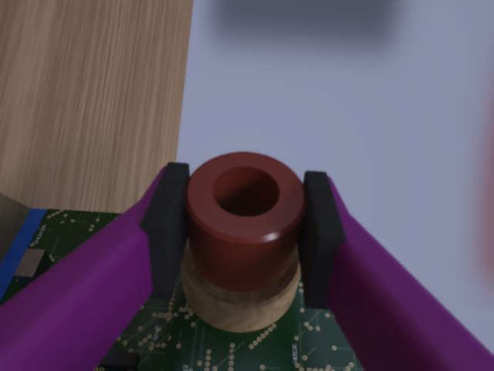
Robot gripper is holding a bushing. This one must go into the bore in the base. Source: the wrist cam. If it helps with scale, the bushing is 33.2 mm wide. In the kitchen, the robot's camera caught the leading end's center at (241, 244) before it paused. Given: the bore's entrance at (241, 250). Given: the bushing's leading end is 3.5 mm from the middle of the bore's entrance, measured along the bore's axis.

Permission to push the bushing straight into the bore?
Yes. It's lined up and straight, so push it straight in.
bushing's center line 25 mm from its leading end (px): (245, 191)
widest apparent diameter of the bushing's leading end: 105 px
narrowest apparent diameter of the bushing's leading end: 87 px
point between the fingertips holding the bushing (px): (245, 200)
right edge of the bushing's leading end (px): (293, 247)
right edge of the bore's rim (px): (293, 253)
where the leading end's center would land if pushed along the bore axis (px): (241, 250)
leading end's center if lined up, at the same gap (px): (241, 244)
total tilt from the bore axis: 1°
